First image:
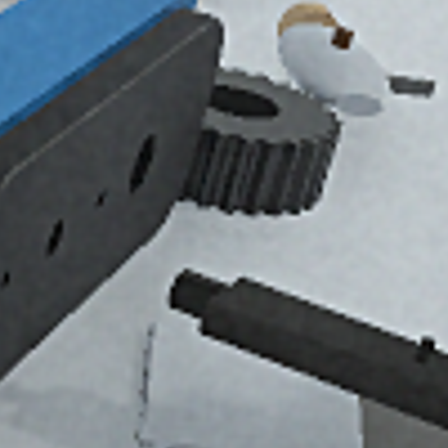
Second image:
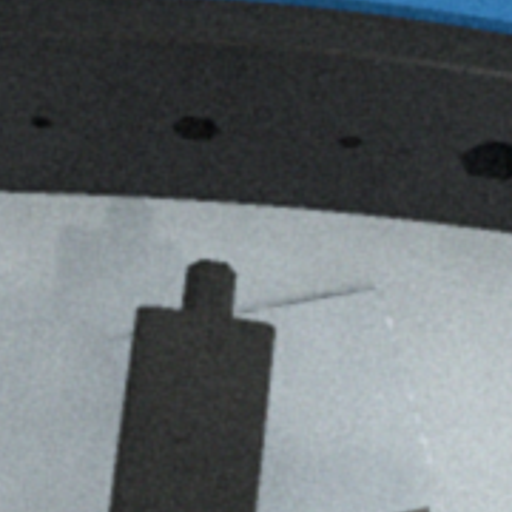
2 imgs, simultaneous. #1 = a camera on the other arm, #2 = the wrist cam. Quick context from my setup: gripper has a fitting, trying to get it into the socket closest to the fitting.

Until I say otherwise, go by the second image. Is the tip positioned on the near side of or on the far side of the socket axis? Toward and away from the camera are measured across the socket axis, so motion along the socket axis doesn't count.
far side
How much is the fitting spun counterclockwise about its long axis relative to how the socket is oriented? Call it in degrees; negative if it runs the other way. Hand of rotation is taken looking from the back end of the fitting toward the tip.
-4
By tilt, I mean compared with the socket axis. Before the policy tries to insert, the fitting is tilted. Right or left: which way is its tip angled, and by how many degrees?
Right, 3 degrees
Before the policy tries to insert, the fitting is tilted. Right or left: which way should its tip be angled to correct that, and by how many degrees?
Left, 3 degrees
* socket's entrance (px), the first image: (55, 238)
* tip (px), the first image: (176, 287)
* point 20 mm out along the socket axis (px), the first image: (203, 289)
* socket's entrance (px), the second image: (196, 128)
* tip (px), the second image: (212, 268)
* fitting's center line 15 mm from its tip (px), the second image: (195, 402)
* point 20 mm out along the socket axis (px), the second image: (185, 293)
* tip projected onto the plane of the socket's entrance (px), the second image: (219, 140)
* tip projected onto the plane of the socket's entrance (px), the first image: (59, 246)
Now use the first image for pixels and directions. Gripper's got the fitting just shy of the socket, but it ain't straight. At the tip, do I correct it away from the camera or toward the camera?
Toward
